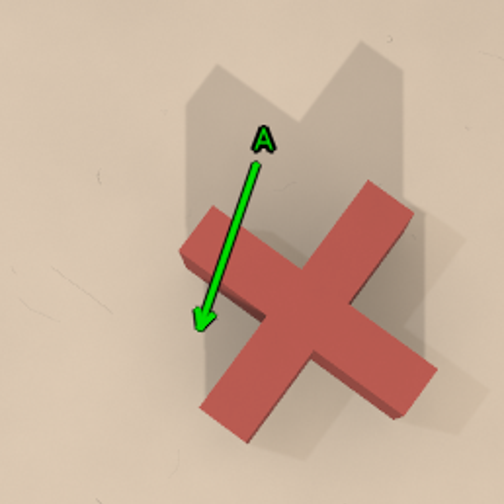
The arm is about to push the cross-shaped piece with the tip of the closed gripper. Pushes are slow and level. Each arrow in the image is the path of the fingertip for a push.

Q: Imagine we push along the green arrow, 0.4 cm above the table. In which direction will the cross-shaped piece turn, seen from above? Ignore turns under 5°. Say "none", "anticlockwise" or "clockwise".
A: anticlockwise
